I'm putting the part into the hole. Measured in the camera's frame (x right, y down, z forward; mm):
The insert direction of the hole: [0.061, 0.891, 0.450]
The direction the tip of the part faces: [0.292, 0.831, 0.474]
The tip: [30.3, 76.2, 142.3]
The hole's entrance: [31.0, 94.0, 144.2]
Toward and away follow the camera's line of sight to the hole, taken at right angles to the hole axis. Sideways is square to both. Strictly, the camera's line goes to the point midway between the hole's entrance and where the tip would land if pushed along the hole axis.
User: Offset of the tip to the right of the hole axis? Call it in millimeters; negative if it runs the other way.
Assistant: -1
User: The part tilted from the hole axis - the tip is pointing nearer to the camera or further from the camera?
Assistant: further
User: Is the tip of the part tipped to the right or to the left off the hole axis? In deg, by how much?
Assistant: right, 12°
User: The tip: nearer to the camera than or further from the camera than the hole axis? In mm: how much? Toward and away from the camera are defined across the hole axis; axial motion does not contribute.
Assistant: further, 6 mm
